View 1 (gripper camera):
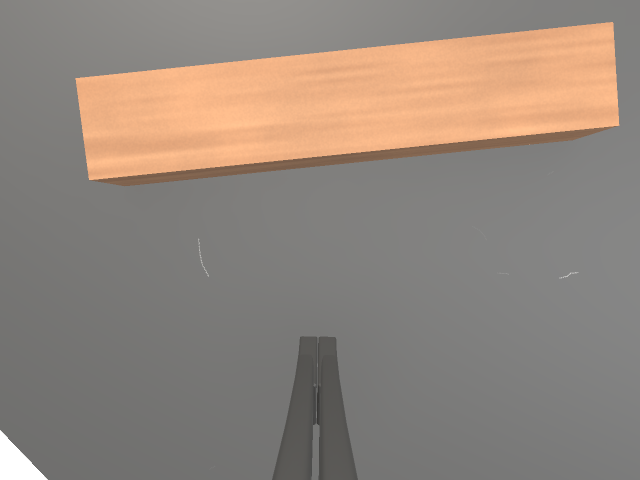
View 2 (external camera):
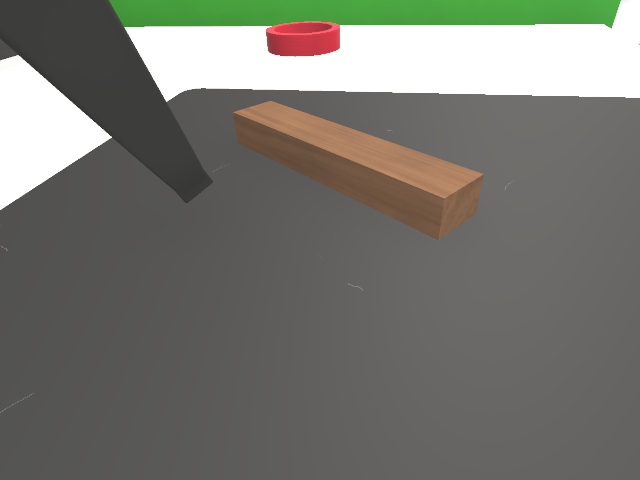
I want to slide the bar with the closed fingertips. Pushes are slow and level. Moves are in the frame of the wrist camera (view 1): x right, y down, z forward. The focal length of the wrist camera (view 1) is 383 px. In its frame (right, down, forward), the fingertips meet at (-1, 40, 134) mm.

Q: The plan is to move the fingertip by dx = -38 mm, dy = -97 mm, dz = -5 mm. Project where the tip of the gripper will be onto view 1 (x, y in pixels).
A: (203, 70)

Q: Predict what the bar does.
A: It slides, and turns clockwise by about 25° (seen from above).

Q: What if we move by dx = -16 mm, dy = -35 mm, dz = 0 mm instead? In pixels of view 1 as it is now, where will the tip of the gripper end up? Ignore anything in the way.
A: (271, 254)

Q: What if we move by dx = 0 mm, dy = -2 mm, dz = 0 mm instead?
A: (316, 348)
